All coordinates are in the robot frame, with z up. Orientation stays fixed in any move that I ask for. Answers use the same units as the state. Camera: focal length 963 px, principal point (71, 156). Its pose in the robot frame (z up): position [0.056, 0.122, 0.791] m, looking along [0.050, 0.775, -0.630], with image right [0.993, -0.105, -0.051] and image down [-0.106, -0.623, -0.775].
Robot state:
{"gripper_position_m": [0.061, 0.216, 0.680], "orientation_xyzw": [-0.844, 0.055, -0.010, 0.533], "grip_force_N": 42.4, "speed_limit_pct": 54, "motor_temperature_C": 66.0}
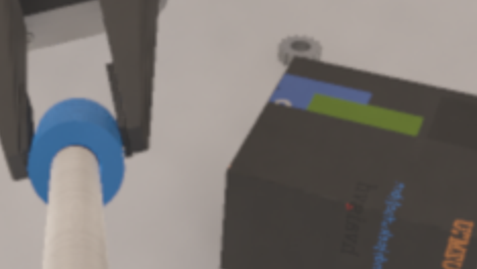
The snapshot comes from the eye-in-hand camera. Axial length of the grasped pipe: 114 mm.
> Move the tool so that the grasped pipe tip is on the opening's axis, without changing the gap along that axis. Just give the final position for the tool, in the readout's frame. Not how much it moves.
[0.061, 0.214, 0.675]
